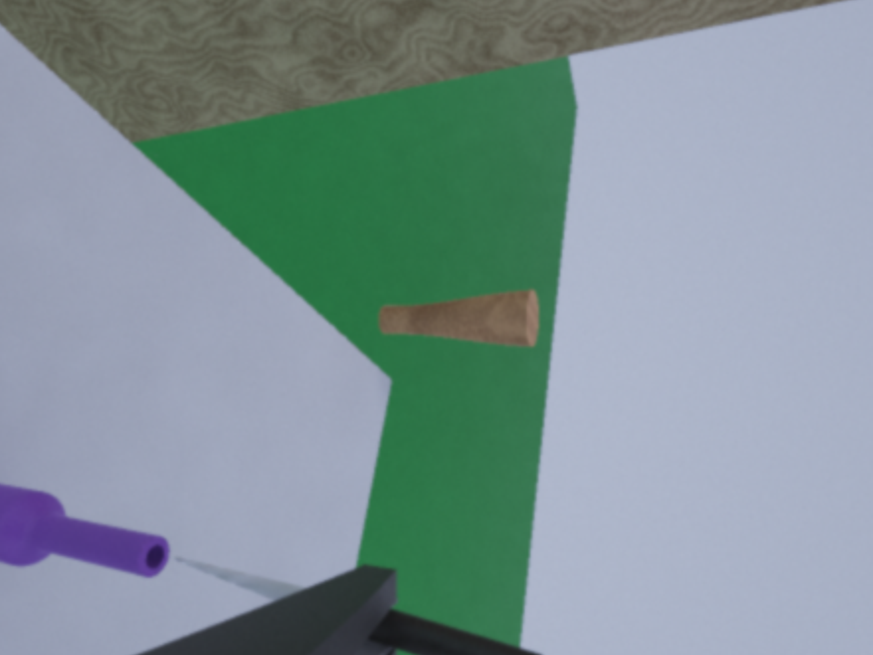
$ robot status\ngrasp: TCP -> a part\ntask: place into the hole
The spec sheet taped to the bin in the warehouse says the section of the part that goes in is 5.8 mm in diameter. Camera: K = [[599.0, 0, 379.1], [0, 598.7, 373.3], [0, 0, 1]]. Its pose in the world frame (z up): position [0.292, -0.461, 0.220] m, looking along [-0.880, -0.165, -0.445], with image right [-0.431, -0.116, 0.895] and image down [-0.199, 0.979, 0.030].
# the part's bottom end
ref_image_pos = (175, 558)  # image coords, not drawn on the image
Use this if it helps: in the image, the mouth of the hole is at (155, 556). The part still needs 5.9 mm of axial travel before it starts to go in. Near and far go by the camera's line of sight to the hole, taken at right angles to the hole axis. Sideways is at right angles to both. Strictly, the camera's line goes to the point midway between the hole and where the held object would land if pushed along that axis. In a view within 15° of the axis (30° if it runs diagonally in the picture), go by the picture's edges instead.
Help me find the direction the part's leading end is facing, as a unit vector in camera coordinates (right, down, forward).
[-0.89, -0.10, 0.45]

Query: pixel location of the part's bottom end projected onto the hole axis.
(171, 560)

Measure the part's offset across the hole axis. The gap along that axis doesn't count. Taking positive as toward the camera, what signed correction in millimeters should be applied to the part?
+1.3 mm

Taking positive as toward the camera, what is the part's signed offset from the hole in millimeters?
-1.3 mm

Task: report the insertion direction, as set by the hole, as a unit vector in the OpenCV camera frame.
[-0.89, -0.03, 0.45]

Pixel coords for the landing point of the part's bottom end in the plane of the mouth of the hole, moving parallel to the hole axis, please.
(159, 554)

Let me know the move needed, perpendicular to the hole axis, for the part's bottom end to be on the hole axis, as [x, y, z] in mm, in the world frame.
[1.4, 0.5, 0.0]

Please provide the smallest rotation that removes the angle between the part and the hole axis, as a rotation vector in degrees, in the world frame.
[4, 1, 0]

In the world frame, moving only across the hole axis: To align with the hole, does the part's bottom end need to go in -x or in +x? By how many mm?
1.4 mm +x

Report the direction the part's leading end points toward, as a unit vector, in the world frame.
[0.01, -0.07, -1.00]

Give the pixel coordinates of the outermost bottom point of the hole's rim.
(151, 569)
